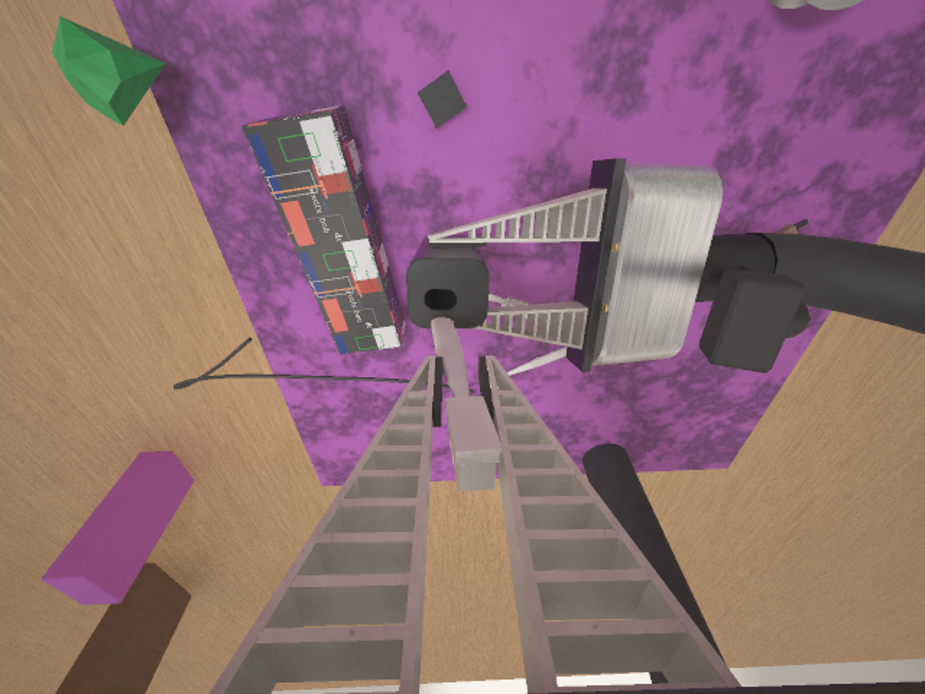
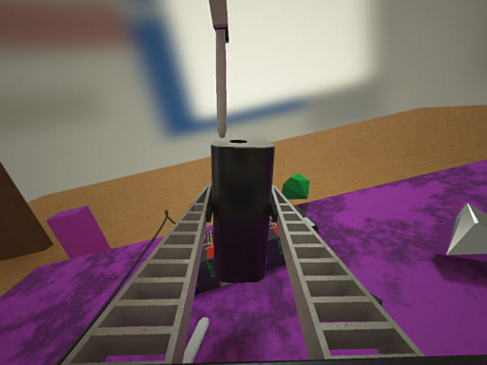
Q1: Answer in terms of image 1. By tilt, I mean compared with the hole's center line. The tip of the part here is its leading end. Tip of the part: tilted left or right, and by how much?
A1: Left by 7°
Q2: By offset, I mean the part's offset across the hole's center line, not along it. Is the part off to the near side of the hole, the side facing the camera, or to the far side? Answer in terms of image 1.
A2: far
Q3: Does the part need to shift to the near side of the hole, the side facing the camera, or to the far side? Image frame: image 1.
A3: near
